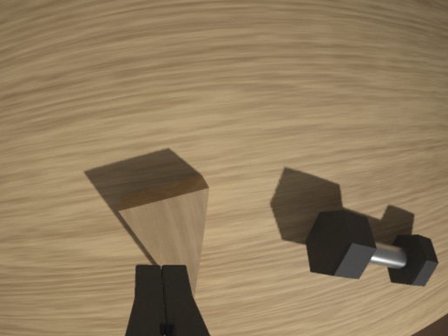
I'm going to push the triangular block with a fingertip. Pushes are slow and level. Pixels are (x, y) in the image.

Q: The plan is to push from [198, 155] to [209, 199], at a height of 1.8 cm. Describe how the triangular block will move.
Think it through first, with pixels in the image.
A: In the image, it goes mostly down.
The center of mass is at [173, 234].
The push's line passes right of the center of mass.
Pushing down, right of the center of mass, turns it clockwise.
Answer: It slides, and turns clockwise by about 15° (seen from above).
